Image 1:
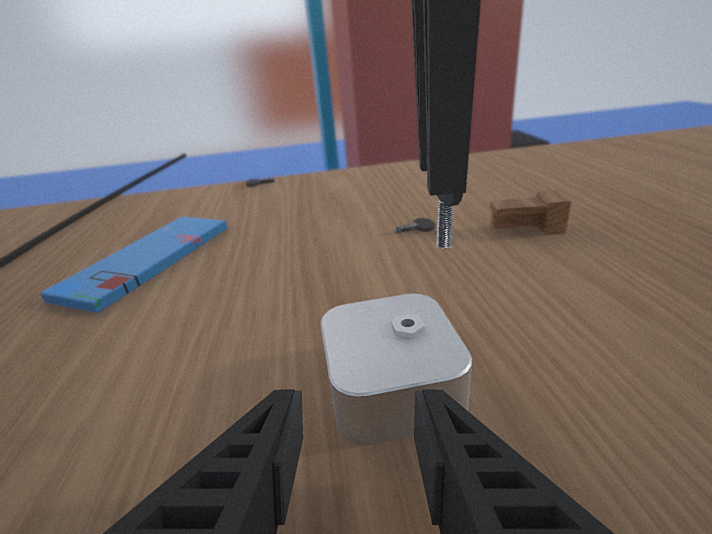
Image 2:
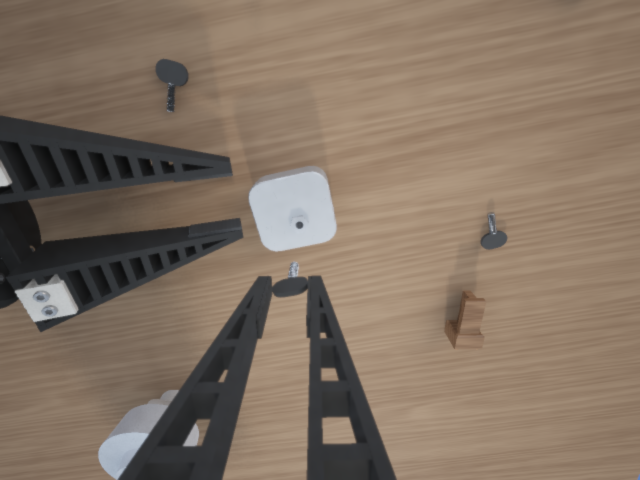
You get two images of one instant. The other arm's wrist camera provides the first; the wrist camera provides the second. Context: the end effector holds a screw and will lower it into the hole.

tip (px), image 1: (443, 245)
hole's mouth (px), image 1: (407, 322)
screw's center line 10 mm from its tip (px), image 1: (445, 210)
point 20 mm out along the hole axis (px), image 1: (406, 264)
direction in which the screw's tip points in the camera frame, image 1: [0.05, 0.87, 0.50]
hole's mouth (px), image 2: (299, 225)
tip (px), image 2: (294, 265)
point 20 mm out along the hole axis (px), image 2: (296, 240)
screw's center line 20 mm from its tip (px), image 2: (290, 290)
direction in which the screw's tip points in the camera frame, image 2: [0.01, -0.42, 0.91]
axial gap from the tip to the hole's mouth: 0.0256 m
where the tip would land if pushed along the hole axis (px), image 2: (298, 242)
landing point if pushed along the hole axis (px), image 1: (442, 323)

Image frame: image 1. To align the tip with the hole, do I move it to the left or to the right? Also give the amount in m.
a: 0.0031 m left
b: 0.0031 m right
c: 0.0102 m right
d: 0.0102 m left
d

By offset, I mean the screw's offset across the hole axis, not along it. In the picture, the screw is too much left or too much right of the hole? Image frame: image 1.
Too much right

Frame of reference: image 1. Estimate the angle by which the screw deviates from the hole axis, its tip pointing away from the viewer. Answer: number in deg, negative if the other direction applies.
1.0
